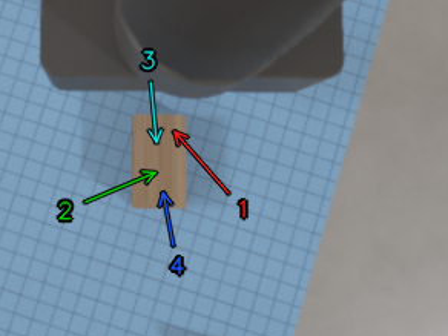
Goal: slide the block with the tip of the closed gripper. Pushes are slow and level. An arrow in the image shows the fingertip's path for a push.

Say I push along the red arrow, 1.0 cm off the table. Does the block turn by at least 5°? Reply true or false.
true
